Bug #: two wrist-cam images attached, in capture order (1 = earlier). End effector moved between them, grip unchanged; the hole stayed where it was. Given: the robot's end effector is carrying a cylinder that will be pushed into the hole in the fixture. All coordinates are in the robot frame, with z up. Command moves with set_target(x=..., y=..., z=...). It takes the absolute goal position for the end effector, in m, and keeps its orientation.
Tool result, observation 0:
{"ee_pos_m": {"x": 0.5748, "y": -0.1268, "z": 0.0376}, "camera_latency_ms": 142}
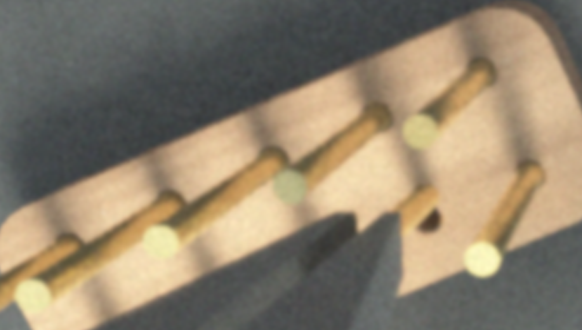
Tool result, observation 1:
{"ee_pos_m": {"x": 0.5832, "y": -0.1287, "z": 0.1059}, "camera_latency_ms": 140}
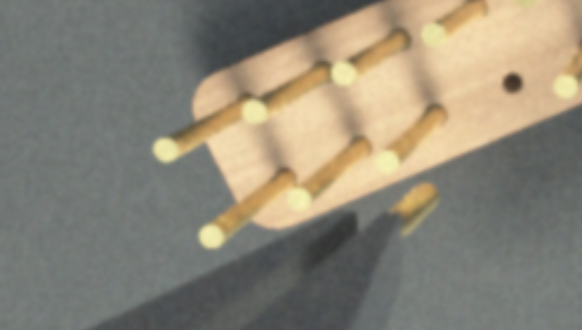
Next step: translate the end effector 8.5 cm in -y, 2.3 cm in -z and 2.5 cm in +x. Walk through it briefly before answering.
Now at {"x": 0.5832, "y": -0.1287, "z": 0.1059}
Move by {"x": 0.0250, "y": -0.0850, "z": -0.0230}
x: 0.5832 + 0.0250 = 0.6082
y: -0.1287 - 0.0850 = -0.2137
z: 0.1059 - 0.0230 = 0.0829
=> set_target(x=0.6082, y=-0.2137, z=0.0829)
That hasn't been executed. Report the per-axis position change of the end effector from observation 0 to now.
{"x": 0.0084, "y": -0.0019, "z": 0.0683}
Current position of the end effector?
{"x": 0.5832, "y": -0.1287, "z": 0.1059}
